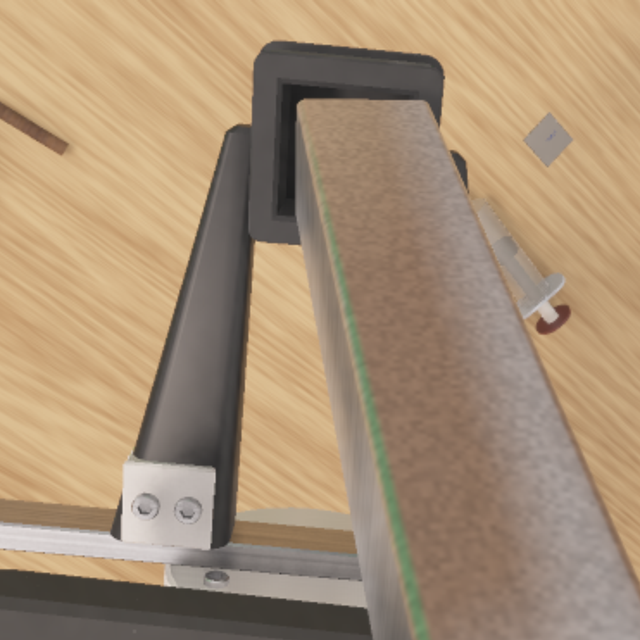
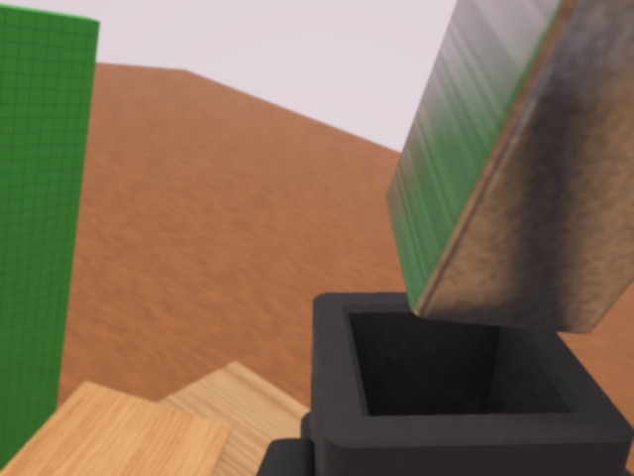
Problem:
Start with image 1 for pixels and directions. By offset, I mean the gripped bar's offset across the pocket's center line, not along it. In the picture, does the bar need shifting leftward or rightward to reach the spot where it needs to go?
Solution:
It needs shifting leftward.

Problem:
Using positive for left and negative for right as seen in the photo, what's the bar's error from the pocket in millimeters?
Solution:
-3.0 mm

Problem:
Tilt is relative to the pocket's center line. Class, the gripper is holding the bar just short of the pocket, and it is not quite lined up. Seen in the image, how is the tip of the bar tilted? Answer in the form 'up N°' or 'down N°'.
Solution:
up 20.5°

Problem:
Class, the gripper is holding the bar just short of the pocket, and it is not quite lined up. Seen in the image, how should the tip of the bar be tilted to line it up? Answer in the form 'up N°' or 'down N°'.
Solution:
down 20.5°

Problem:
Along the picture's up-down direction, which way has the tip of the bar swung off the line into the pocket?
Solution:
Upward

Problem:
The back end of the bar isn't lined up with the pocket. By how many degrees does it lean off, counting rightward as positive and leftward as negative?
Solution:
+8.1°

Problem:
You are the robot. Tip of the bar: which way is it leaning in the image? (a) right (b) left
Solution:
b

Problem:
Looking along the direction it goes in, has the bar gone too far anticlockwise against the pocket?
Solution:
Yes

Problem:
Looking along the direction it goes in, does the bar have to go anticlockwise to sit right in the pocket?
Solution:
No
